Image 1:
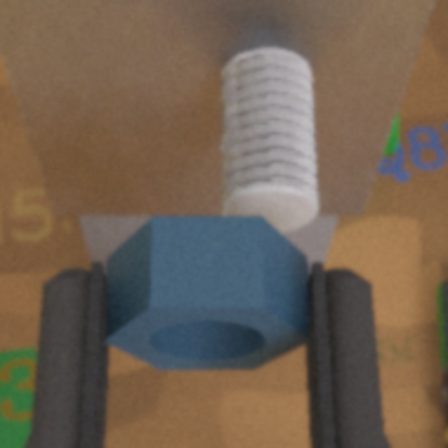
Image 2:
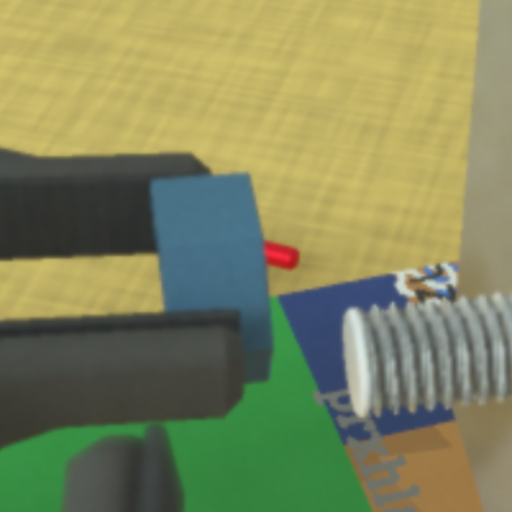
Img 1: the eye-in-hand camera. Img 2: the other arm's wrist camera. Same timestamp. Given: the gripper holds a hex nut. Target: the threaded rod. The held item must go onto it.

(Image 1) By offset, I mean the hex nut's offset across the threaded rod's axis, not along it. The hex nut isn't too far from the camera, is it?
No, it isn't.
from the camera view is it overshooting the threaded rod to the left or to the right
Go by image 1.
to the left
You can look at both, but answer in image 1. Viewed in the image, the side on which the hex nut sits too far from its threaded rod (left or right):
Left
